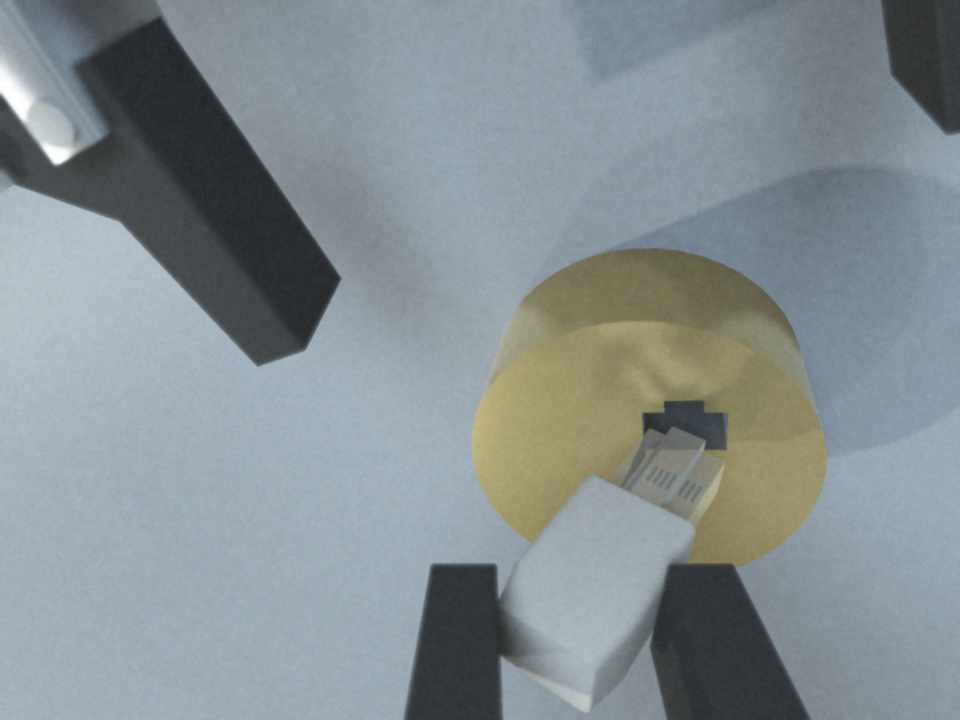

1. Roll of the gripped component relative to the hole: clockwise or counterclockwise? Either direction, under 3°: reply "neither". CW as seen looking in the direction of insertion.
Clockwise
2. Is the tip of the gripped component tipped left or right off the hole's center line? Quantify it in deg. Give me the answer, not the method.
Right, 25°
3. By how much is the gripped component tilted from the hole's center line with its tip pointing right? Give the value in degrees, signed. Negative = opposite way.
+25
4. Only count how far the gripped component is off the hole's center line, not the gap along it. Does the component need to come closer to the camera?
Yes.
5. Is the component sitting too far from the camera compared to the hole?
Yes
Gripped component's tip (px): [683, 459]
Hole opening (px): [684, 431]
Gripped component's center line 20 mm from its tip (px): [618, 551]
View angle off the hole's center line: 40°
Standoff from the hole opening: 5 mm
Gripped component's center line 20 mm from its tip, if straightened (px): [687, 566]
